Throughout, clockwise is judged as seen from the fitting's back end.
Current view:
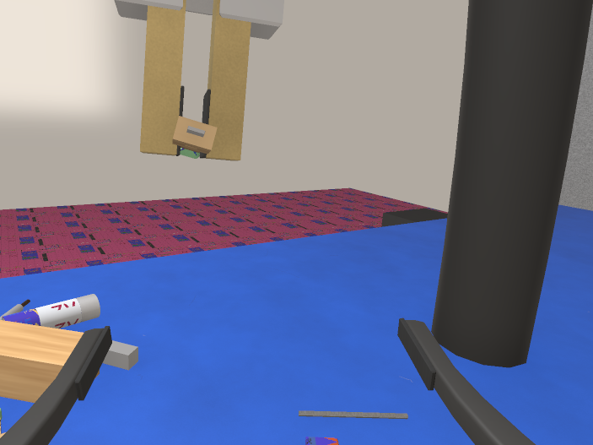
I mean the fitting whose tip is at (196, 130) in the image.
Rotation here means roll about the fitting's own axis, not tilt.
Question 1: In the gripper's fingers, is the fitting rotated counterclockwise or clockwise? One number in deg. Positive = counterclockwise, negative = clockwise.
11
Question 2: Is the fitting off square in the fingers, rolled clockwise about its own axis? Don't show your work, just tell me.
no
